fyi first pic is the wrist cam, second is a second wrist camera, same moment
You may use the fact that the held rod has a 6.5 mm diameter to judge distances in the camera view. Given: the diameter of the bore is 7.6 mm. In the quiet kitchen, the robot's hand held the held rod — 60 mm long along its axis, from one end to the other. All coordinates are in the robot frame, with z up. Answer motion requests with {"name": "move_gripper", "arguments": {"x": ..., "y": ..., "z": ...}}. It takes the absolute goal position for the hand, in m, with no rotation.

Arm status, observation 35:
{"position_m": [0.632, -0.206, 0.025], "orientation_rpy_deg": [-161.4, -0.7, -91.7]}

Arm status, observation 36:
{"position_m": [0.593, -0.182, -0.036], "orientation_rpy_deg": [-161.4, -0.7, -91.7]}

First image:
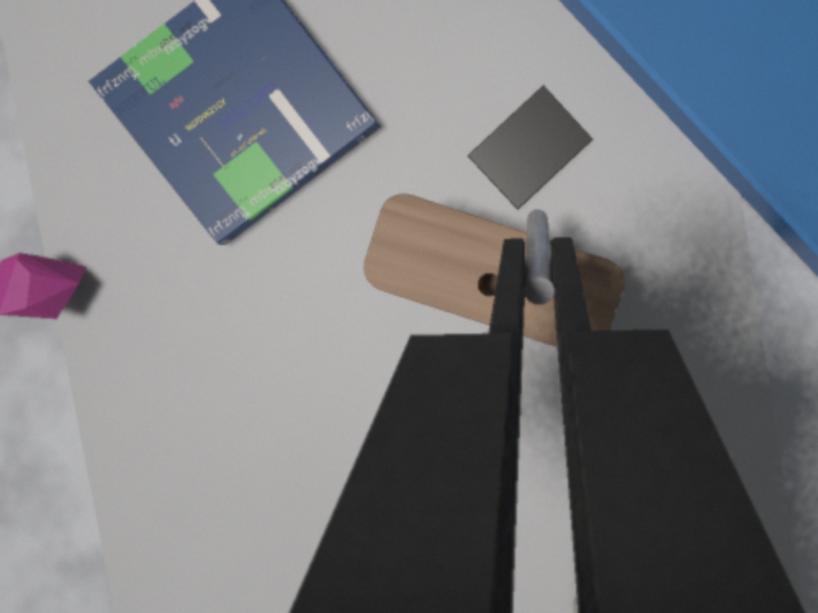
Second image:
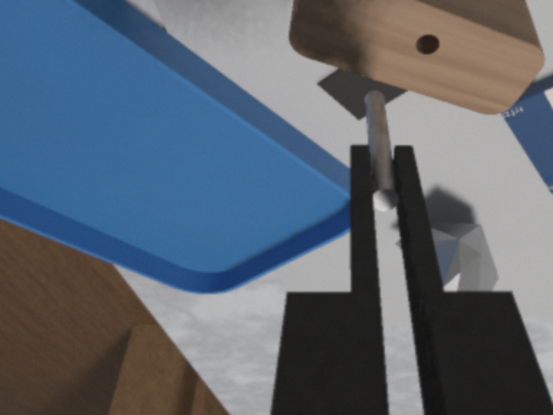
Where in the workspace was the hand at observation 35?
[0.632, -0.206, 0.025]
